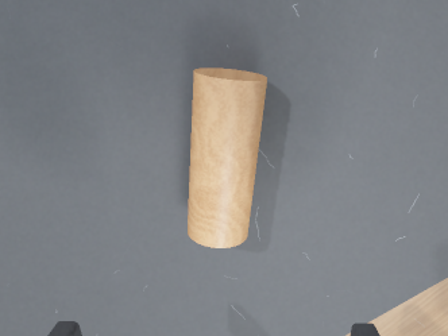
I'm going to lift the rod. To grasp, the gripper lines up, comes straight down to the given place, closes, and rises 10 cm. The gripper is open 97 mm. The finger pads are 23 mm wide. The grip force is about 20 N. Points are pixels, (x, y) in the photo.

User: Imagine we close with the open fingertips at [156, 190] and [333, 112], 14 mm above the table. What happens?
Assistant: It's held firmly, and lifts cleanly.
